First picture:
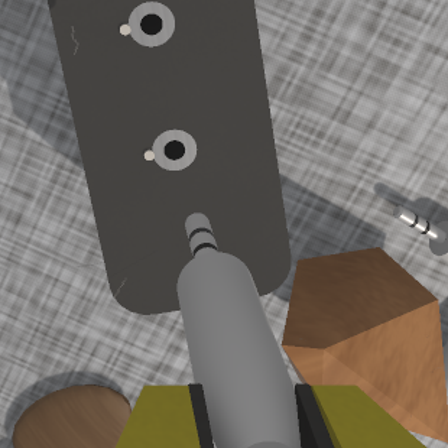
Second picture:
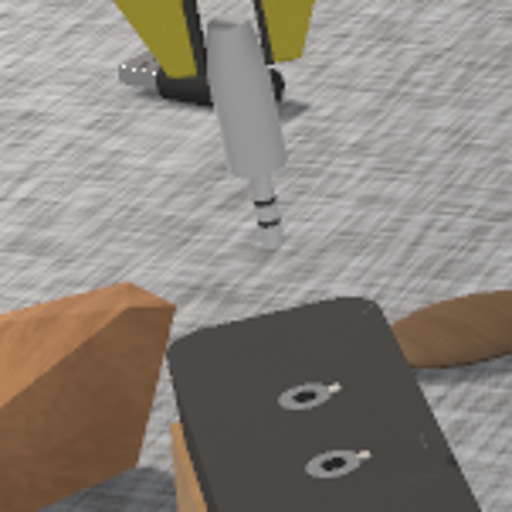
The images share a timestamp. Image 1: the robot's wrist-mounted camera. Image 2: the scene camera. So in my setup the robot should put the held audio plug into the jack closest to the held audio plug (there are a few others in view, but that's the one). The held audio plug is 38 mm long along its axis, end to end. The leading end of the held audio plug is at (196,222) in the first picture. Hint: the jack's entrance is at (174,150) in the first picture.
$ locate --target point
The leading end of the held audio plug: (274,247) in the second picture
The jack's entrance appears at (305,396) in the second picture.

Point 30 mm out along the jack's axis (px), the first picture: (199,254)
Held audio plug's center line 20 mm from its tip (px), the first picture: (225,322)
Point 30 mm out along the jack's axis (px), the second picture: (271,223)
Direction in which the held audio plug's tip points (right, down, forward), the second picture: [0.15, 0.85, 0.50]
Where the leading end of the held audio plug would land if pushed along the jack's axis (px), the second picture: (305,406)
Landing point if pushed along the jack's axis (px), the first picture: (174,133)
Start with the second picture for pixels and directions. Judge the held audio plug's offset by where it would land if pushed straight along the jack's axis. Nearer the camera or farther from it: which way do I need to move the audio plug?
Farther from it.
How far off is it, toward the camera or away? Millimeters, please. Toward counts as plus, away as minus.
+3.4 mm
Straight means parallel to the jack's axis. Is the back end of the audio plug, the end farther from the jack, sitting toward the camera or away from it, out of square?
Toward the camera
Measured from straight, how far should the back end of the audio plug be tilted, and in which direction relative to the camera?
3°, away from the camera
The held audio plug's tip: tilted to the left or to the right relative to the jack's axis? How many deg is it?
Right, 1°
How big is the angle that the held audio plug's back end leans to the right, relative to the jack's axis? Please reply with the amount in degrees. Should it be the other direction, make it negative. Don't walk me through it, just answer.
-1
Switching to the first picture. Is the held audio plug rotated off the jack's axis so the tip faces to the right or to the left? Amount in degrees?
Left, 1°
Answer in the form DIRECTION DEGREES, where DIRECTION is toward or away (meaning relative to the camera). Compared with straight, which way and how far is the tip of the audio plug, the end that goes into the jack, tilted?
away 3
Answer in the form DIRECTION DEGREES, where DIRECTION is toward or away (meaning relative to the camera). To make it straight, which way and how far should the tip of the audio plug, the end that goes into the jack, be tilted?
toward 3
